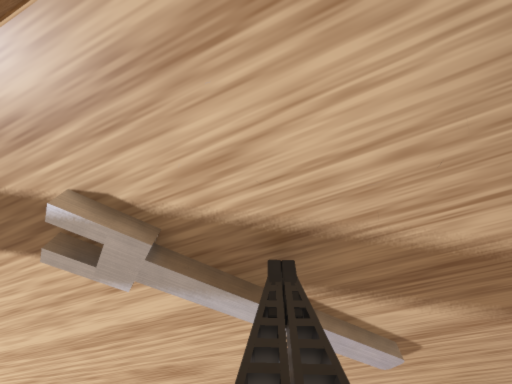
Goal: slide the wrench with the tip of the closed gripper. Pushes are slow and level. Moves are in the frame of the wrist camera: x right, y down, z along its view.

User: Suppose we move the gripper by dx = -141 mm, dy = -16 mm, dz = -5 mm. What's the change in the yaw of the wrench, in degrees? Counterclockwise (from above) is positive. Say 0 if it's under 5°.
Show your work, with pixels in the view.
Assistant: The push goes from [280, 265] to [45, 241].
In the view, it goes mostly left.
The center of mass is at [243, 300].
The push's line passes above the center of mass.
Pushing left, above the center of mass, turns it counterclockwise.
Answer: 15
